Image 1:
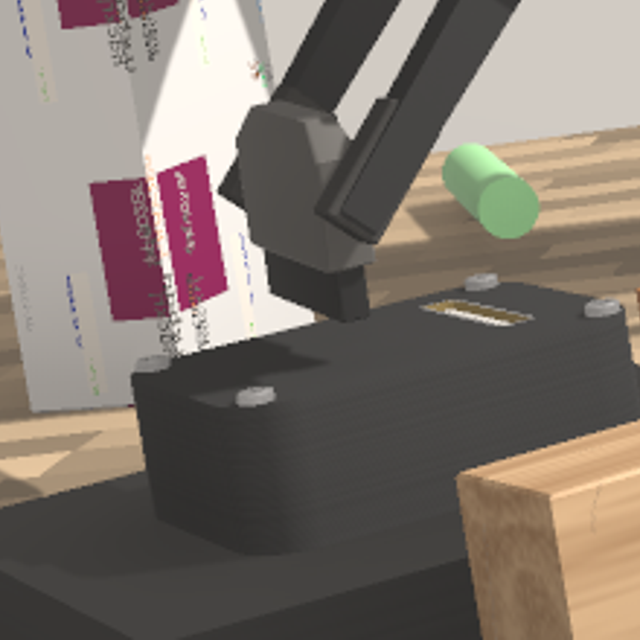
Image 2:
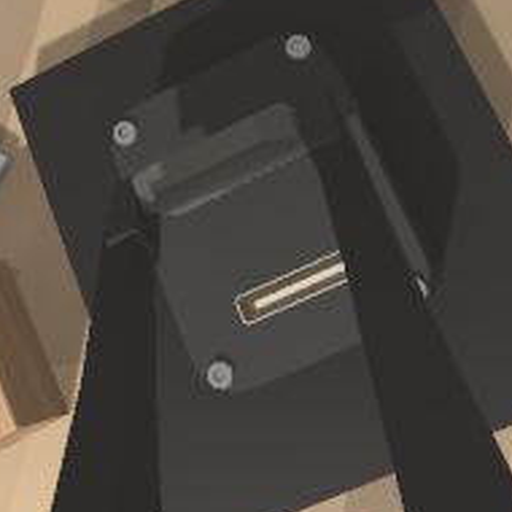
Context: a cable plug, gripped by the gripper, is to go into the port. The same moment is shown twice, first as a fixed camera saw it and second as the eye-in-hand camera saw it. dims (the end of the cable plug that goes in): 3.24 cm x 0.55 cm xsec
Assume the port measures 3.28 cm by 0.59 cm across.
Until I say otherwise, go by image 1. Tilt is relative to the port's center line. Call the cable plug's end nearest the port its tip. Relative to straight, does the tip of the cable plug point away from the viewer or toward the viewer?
away
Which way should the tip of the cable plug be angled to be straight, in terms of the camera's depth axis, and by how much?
Toward the camera, 3°
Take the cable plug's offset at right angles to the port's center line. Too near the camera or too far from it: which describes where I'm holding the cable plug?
Too near the camera.
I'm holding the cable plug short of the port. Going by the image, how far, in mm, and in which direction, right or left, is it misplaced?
25.7 mm, left
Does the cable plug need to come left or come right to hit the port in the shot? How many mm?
Right, 25.7 mm
